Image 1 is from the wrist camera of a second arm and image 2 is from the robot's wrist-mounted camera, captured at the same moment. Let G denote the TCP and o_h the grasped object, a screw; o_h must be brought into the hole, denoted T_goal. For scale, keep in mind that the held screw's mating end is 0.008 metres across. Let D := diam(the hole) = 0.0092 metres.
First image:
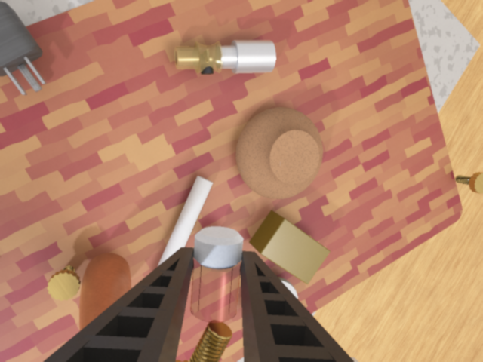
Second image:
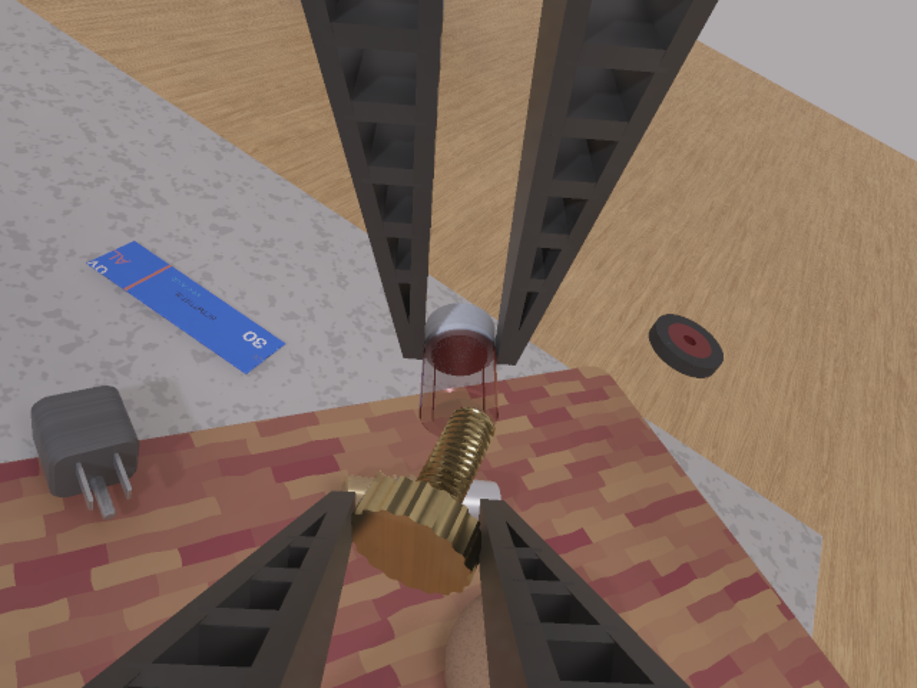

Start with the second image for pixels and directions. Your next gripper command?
Swing the screw's back end 21° right, pivoting on its tip. Shift the screw 3 mm left and 3 mm to the far side. Then slide it straight in.
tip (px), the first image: (220, 328)
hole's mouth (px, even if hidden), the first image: (213, 310)
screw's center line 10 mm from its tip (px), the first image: (206, 356)
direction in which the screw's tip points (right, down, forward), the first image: [0.44, -0.89, -0.15]
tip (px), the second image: (474, 423)
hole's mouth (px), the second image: (458, 416)
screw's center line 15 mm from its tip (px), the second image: (438, 493)
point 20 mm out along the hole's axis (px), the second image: (457, 517)
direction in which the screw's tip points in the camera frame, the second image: [0.37, -0.63, 0.68]
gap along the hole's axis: 4 mm
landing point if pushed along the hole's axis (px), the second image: (473, 406)
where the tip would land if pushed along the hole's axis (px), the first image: (221, 316)
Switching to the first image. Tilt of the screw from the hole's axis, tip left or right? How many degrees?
21° right
